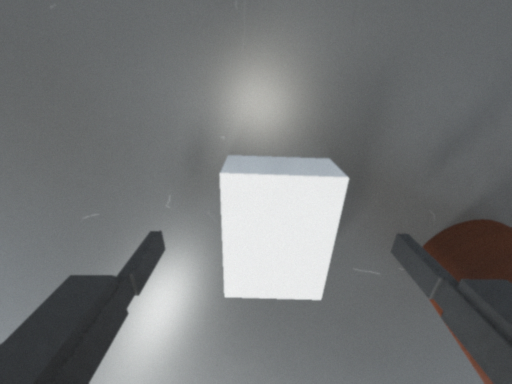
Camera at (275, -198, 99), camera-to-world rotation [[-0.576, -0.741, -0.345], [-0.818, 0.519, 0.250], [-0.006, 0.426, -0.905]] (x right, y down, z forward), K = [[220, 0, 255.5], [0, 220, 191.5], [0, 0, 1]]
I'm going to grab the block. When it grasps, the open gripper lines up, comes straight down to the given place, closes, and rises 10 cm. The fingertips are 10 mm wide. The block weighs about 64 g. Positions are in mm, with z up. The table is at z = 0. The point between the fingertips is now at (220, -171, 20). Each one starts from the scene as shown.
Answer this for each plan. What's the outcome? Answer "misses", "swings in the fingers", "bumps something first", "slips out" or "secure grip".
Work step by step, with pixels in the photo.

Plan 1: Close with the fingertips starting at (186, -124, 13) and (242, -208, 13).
Open fingertips: (241, 309) and (326, 148)
Their height above the table: 13 mm
Way in: clear.
The fingers overlap it by 11 mm from their tips.
Width at the pads: 69 mm
Once gripped, the pads press on it about 15° from head-on.
Weight: about 64 g
Center of mass: (275, 229), 3 mm horizontally from the middle of where it's gripped
The pads can hold that.
Answer: secure grip

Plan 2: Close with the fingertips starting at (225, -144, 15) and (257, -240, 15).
Open fingertips: (225, 252) and (394, 57)
Their height above the table: 15 mm
Way in: a finger hits the block at (230, 272).
Answer: bumps something first

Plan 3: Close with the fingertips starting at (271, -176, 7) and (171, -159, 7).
Open fingertips: (220, 132) and (304, 291)
Their height above the table: 7 mm
Way in: clear.
The fingers overlap it by 17 mm from their tips.
Width at the pads: 75 mm
Once gripped, the pads press on it about 15° from head-on.
Weight: about 64 g
Center of mass: (275, 229), 4 mm horizontally from the middle of where it's gripped
The pads can hold that.
Answer: secure grip

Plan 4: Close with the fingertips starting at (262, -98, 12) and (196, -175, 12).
Open fingertips: (106, 242) and (308, 258)
Their height above the table: 12 mm
Way in: a finger hits the block at (318, 269).
Answer: bumps something first
